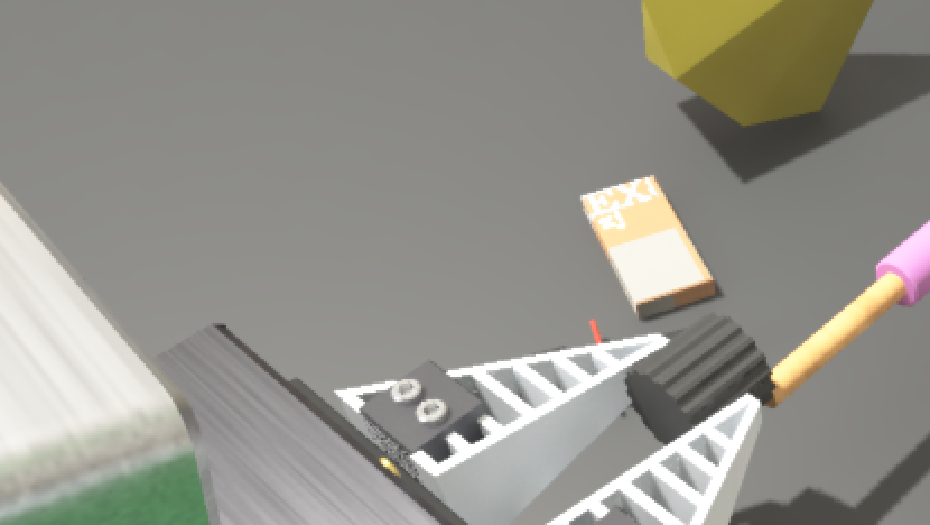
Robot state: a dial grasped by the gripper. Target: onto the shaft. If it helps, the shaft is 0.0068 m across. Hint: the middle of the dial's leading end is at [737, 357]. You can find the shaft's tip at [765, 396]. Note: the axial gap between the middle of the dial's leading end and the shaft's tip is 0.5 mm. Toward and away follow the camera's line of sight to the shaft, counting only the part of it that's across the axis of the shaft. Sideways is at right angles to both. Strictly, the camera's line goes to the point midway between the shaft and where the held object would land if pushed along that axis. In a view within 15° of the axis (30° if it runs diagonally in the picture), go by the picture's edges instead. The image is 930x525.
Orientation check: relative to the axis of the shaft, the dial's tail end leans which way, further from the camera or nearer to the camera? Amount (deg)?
Further, 1 deg

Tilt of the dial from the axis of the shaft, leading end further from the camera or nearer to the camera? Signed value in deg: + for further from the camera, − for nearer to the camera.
-1
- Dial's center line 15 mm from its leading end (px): [686, 397]
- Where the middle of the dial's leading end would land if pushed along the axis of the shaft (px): [739, 356]
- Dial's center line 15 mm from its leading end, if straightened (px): [687, 398]
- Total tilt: 2 deg
